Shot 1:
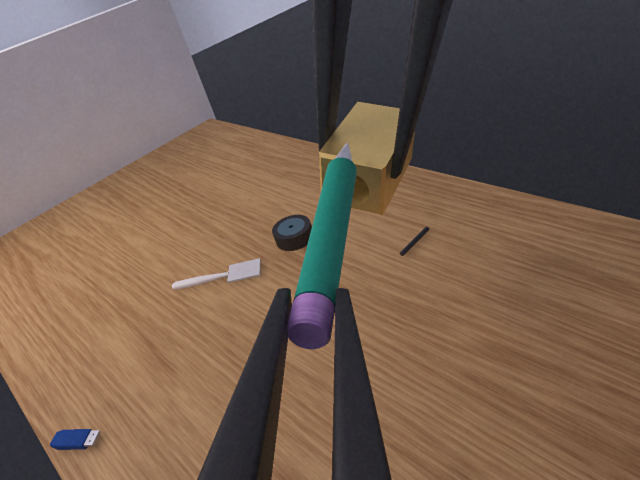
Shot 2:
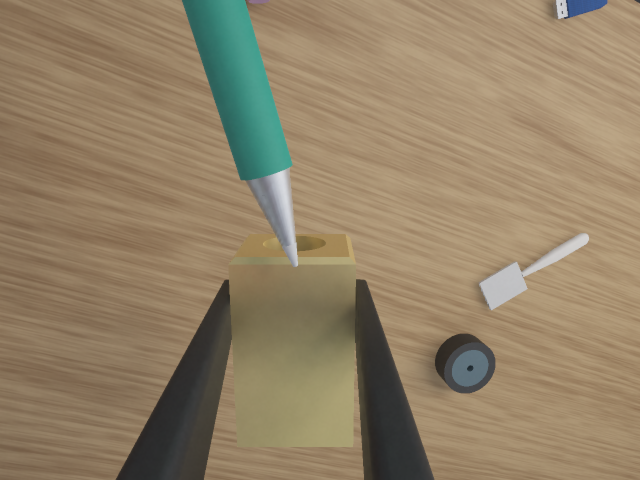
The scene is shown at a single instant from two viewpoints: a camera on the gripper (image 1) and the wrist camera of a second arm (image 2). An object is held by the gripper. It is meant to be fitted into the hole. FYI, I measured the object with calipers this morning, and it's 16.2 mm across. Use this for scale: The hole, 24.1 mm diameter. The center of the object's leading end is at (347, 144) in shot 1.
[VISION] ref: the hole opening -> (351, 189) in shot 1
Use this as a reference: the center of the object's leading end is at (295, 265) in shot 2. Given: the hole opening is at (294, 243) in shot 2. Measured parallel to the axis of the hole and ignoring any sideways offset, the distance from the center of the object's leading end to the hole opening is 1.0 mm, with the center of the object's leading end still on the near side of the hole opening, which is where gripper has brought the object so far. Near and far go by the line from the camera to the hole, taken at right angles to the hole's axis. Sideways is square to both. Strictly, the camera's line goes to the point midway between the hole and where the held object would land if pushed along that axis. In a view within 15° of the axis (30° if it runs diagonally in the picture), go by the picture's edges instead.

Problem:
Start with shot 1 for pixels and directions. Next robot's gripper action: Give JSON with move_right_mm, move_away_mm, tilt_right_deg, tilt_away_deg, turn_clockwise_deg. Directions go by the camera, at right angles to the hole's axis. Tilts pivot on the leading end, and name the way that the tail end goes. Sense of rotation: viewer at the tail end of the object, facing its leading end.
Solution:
{"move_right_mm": 17.1, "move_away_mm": 28.2, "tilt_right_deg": -11, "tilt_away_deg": 11, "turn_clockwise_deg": 0}
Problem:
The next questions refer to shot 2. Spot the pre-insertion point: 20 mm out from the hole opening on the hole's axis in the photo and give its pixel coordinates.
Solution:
(293, 191)
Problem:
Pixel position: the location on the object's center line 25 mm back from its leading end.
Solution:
(272, 190)
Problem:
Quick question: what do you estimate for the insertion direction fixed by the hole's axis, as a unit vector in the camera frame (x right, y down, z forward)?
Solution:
[0.00, 0.97, 0.24]
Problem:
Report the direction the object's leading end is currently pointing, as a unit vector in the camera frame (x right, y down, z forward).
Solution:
[0.26, 0.92, 0.30]
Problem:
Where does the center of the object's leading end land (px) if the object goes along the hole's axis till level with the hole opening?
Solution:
(295, 268)
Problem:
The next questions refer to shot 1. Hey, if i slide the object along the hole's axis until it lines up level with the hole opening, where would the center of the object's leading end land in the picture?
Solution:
(347, 143)
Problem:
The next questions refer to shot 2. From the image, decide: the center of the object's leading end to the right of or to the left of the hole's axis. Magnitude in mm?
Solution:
Right, 0.2 mm
